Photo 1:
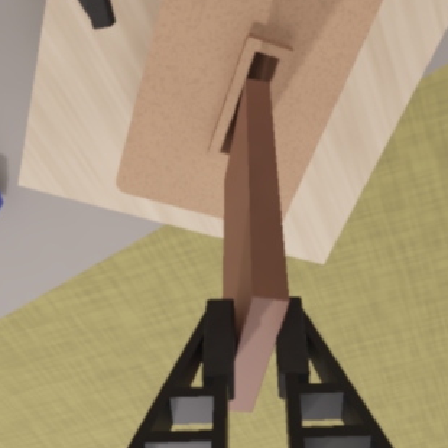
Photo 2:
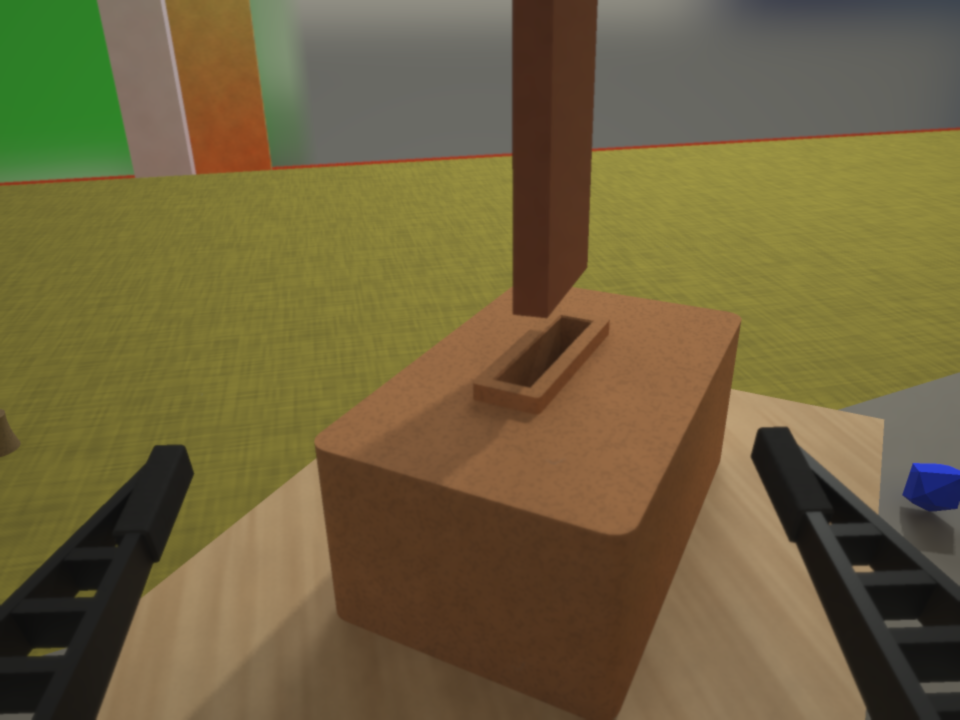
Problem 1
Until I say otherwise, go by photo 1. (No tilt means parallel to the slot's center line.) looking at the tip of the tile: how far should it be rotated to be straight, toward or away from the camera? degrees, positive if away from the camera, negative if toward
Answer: +3°
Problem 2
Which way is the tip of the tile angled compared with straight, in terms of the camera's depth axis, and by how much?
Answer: Toward the camera, 3°
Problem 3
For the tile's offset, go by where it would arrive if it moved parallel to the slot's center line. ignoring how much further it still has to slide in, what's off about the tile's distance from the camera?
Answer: it's too far
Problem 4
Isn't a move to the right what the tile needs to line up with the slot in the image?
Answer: Yes
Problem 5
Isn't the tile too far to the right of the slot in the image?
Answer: No
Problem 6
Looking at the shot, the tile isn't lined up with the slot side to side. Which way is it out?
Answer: Left
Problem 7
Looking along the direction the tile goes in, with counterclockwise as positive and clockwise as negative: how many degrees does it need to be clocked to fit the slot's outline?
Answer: -7°
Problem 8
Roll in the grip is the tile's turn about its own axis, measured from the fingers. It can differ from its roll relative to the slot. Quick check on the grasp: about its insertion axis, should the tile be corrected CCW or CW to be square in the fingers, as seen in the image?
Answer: CCW
